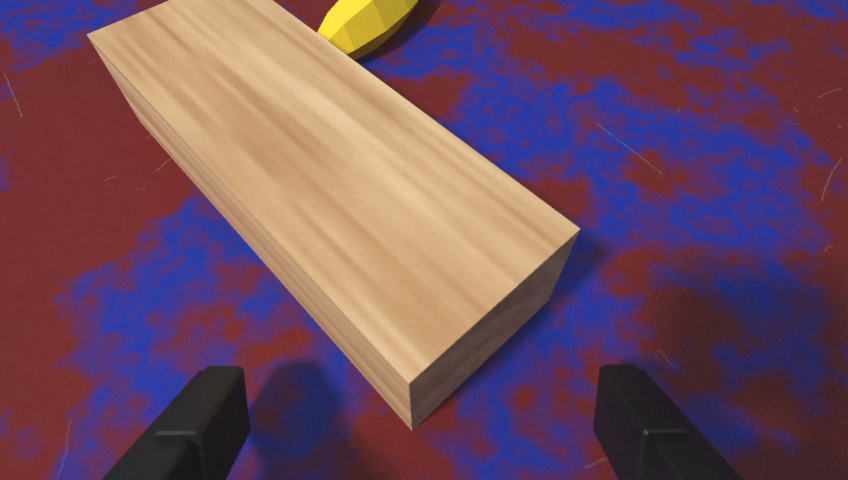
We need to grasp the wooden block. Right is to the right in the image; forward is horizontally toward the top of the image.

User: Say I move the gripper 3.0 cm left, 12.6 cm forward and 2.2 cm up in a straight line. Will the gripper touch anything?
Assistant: Yes
